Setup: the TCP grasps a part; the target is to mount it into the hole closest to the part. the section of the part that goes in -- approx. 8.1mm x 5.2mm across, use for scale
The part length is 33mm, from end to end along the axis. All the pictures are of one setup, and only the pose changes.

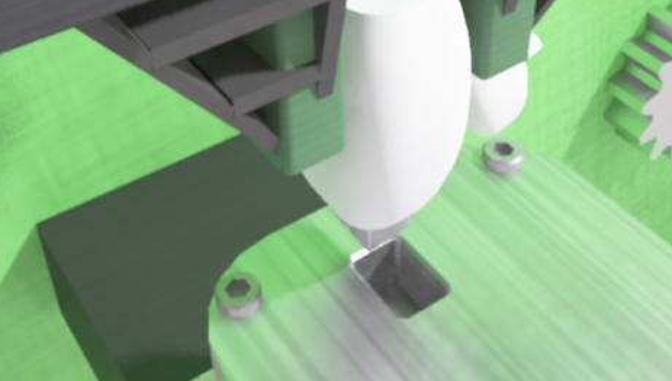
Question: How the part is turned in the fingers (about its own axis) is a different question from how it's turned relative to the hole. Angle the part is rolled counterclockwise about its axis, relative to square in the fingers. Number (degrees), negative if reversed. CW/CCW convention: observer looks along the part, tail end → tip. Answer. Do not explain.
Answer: 0

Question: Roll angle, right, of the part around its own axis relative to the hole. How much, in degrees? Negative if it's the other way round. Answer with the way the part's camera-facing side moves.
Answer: 1

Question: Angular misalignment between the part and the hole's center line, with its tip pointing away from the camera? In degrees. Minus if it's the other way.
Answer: 4

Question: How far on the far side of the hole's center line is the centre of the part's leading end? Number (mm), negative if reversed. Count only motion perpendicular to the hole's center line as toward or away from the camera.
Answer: 3.0
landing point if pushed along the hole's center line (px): (365, 252)
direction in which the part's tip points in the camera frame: [0.00, 0.77, 0.64]

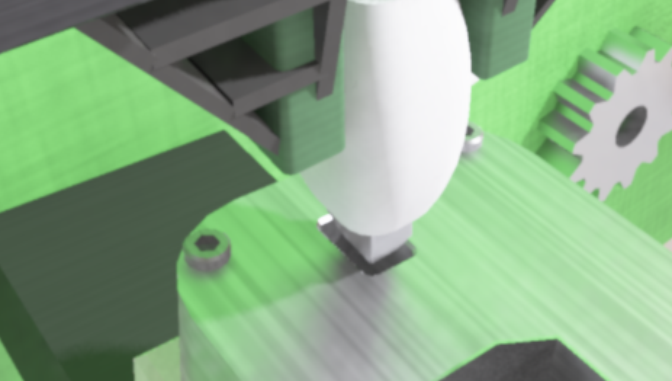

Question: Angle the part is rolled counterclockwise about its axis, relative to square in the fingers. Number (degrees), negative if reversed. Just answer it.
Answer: 0

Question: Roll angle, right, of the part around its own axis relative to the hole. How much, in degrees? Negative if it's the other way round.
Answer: -2

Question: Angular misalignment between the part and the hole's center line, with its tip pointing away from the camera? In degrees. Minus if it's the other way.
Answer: 5

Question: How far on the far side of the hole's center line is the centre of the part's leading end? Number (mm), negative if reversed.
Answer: -1.8
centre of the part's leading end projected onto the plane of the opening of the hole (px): (367, 250)
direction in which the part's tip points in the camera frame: [0.01, 0.82, 0.58]
